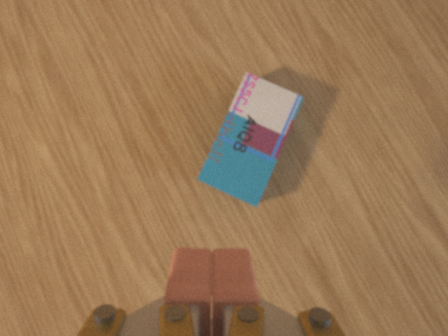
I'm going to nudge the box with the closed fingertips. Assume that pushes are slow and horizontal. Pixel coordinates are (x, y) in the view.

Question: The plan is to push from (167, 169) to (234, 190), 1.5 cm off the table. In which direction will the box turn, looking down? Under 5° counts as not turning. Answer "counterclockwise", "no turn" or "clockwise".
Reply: counterclockwise

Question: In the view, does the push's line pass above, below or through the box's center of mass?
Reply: Below it

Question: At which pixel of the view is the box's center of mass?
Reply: (249, 140)

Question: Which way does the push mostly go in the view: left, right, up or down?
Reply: right
